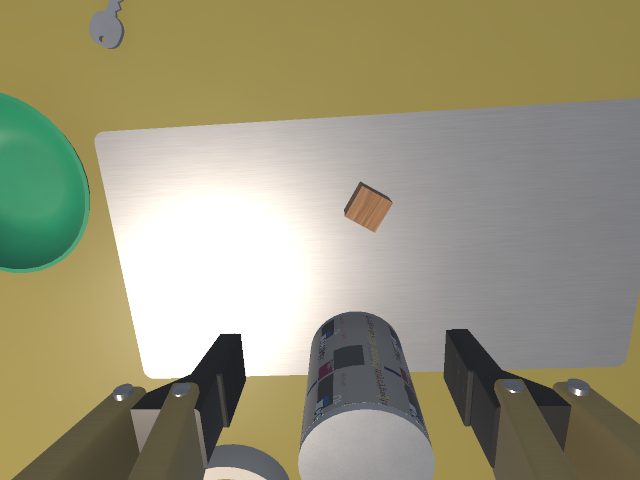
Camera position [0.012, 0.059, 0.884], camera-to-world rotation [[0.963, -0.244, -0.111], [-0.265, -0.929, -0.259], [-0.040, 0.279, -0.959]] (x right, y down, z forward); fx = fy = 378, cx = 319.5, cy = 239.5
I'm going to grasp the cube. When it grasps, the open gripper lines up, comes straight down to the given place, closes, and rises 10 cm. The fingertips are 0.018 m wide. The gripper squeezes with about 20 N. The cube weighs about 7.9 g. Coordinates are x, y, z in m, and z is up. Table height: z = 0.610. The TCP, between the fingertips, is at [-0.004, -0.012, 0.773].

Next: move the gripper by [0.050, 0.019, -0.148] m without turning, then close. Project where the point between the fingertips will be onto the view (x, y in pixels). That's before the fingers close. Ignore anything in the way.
[403, 191]

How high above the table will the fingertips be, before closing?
0.014 m

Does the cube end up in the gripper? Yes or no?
No

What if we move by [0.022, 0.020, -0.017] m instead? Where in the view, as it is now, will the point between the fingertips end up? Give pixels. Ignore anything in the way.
[387, 268]

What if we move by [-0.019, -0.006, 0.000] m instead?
[293, 382]

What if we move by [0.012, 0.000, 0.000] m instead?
[377, 347]

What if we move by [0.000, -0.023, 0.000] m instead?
[359, 411]

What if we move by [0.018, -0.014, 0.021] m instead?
[416, 426]

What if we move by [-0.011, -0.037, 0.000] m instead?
[338, 447]

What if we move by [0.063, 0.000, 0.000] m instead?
[536, 313]
